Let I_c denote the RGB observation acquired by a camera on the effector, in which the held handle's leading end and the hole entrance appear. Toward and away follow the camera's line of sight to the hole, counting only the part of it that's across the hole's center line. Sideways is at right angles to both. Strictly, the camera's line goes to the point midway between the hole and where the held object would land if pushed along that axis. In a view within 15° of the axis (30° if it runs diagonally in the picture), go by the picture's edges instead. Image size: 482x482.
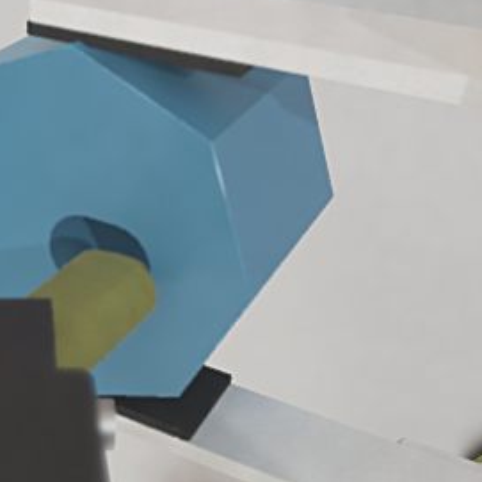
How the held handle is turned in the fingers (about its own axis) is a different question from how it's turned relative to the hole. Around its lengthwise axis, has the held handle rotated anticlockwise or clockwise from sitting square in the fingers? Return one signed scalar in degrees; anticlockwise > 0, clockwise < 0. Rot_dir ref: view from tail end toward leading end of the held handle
0
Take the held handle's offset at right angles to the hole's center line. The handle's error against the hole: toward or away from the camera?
Toward
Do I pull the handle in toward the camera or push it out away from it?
Push it out away from the camera, 3.7 mm.
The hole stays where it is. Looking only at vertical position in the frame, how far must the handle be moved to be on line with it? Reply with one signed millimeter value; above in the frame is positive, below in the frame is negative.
+5.1 mm
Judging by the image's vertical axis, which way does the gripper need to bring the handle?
Up
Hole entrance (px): (98, 258)
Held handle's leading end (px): (126, 273)
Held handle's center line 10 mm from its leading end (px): (94, 301)
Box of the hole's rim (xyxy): [49, 215, 149, 299]
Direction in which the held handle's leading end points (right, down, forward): [0.58, -0.47, 0.67]
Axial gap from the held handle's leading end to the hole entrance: 2.0 mm
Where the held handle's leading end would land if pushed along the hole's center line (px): (131, 268)
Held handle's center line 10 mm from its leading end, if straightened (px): (97, 301)
